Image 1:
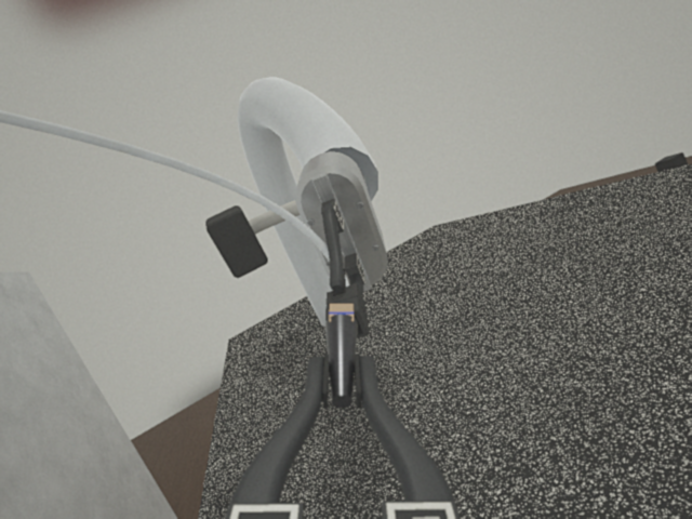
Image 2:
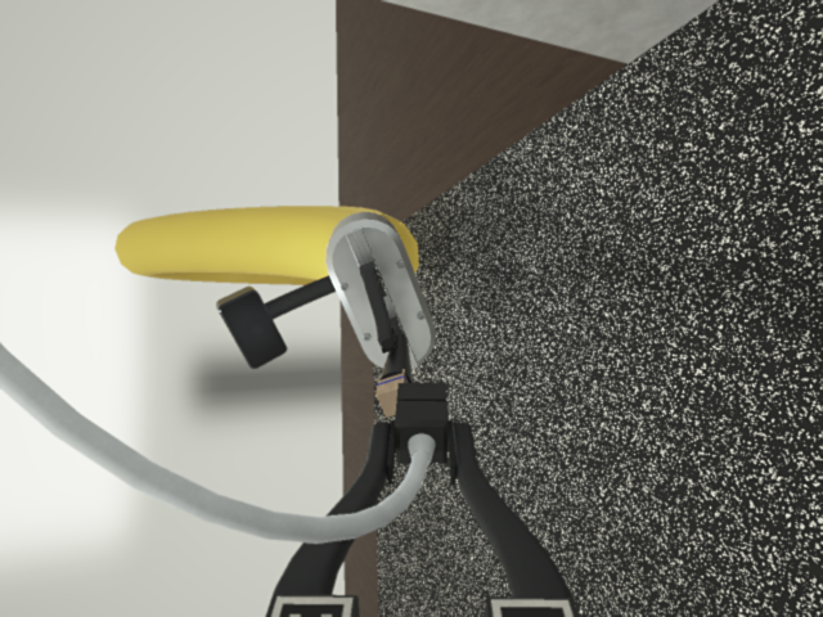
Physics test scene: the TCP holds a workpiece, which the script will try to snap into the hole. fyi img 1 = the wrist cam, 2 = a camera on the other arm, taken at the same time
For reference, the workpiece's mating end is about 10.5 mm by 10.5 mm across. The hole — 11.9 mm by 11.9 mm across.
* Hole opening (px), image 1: x=347, y=327
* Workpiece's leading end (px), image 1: x=341, y=312
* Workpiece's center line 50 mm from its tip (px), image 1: x=341, y=400
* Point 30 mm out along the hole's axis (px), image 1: x=348, y=375
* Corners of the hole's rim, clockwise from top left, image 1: x=331, y=322, x=355, y=314, x=363, y=333, x=340, y=340
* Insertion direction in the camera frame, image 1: [-0.01, -0.49, 0.87]
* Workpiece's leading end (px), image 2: x=394, y=402
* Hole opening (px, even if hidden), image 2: x=421, y=402
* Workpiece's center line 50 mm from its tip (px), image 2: x=400, y=342
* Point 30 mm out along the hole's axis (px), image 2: x=421, y=362
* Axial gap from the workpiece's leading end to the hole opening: 0.3 mm
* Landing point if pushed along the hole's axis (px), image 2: x=394, y=403
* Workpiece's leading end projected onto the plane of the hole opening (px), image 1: x=341, y=312
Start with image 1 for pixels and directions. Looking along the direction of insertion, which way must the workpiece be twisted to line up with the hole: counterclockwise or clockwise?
counterclockwise
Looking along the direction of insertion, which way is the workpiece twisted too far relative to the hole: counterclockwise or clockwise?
clockwise
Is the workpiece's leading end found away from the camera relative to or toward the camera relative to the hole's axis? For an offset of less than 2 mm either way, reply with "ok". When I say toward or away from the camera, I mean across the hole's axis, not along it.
Toward
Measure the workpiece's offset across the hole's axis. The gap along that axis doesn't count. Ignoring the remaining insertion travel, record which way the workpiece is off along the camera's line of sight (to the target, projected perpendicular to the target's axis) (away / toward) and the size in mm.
Toward, 9.2 mm
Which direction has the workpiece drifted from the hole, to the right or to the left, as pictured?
It has drifted to the left.
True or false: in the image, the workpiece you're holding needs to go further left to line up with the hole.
False
